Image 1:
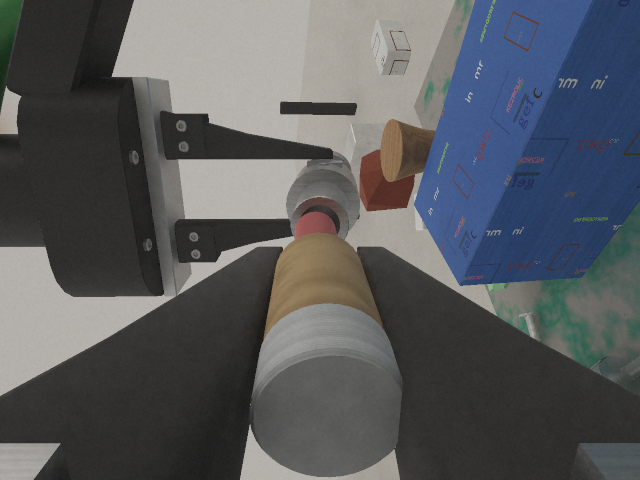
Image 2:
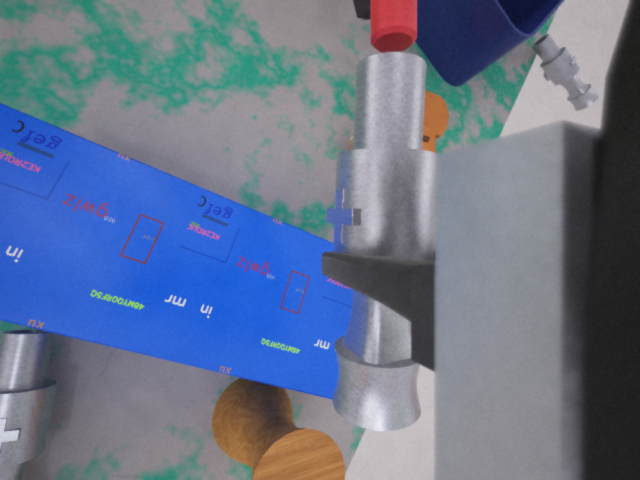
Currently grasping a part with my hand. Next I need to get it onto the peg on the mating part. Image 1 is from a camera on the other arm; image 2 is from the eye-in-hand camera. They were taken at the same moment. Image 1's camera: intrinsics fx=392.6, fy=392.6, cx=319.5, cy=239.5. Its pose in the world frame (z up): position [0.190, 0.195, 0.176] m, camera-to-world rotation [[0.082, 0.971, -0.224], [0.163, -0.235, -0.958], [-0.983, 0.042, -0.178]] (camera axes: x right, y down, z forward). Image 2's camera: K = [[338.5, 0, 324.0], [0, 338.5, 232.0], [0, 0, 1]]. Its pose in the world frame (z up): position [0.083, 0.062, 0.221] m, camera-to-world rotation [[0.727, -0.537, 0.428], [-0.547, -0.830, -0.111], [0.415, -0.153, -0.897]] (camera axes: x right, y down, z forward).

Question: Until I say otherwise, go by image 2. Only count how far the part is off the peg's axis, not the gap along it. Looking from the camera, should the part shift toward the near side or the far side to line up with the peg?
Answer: Near side

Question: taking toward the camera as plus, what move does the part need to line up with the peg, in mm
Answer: +1.3 mm

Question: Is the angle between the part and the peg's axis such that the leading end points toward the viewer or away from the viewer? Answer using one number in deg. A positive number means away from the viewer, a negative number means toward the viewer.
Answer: -4.1

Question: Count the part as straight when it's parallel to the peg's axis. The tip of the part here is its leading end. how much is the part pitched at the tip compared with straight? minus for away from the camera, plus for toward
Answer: +4.1°

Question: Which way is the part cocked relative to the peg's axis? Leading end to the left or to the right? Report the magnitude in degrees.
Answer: Right, 2.7 degrees

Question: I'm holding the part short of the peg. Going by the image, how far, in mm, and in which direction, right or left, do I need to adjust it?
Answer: 0.8 mm, right

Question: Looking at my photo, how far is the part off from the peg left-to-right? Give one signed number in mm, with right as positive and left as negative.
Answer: -0.8 mm
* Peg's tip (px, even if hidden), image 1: (315, 230)
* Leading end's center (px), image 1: (319, 225)
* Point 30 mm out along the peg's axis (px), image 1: (313, 204)
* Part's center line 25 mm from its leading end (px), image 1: (323, 205)
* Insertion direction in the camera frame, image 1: [0.04, 0.33, -0.94]
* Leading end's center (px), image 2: (390, 66)
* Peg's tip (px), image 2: (393, 43)
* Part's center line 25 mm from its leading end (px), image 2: (386, 162)
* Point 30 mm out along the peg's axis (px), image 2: (393, 158)
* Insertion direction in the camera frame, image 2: [0.00, -1.00, 0.01]
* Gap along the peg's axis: 5.4 mm
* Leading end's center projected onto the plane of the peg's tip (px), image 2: (390, 46)
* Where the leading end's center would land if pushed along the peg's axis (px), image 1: (320, 230)

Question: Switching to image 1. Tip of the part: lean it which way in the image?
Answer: Right

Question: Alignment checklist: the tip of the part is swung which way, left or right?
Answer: left

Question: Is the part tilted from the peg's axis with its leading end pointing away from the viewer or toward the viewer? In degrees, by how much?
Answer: Toward, 0.8 degrees
